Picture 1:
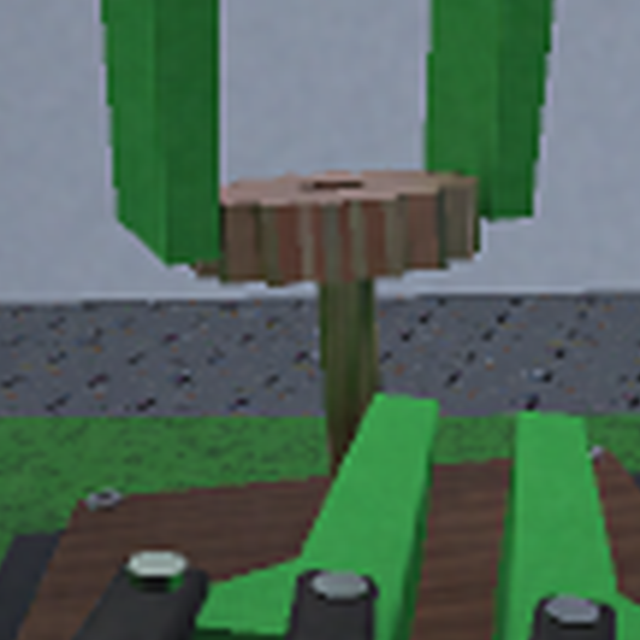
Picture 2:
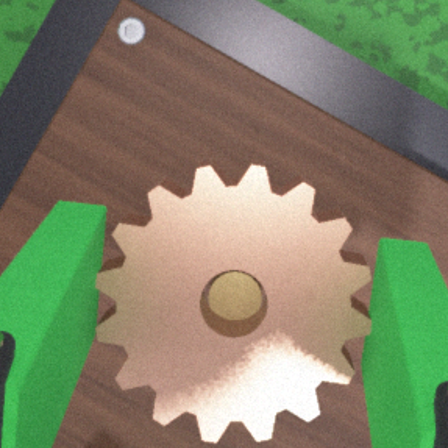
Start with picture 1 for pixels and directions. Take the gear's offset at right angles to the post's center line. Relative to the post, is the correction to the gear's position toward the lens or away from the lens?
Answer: Toward the lens

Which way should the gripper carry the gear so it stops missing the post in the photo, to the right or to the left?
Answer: It should carry it to the right.
